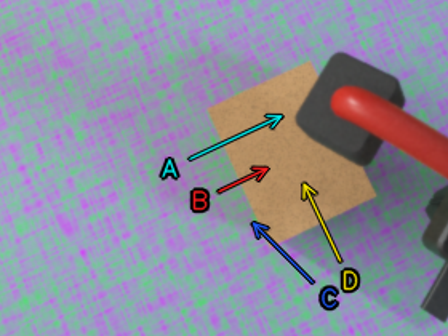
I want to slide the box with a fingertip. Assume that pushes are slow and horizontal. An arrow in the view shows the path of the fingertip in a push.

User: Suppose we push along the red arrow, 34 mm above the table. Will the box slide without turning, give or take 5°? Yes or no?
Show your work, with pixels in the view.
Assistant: The push goes from (218, 191) to (267, 168).
In the view, it goes mostly right.
The center of mass is at (289, 154).
The push's line passes through the center of mass.
Pushing right, through the center of mass, slides it with almost no turn.
Answer: Yes
